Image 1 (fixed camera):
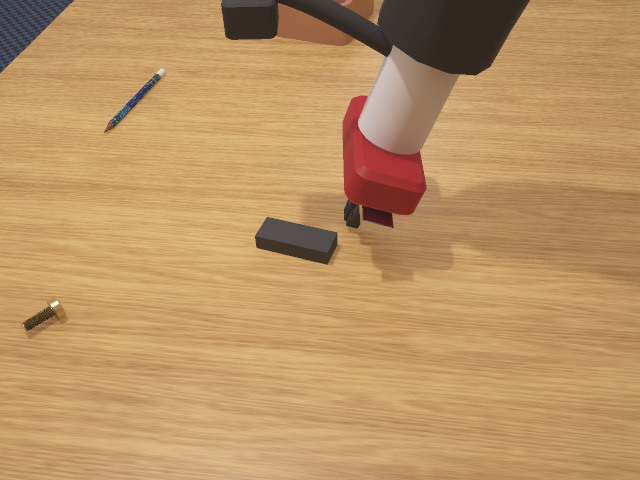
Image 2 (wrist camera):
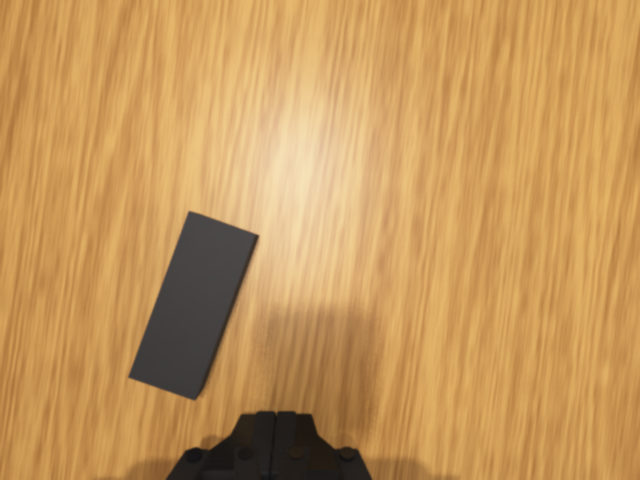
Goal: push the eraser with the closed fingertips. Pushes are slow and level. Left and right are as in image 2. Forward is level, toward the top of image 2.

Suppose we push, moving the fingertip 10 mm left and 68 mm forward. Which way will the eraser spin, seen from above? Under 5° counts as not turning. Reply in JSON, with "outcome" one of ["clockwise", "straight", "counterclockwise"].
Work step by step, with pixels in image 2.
The push goes from (276, 425) to (248, 227).
In image 2, it goes mostly up.
The center of mass is at (196, 303).
The push's line passes right of the center of mass.
Pushing up, right of the center of mass, turns it counterclockwise.
Answer: {"outcome": "counterclockwise"}

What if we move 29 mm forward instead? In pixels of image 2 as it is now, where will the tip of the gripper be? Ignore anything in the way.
(276, 341)

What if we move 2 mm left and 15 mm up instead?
(265, 445)

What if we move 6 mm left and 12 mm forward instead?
(259, 390)
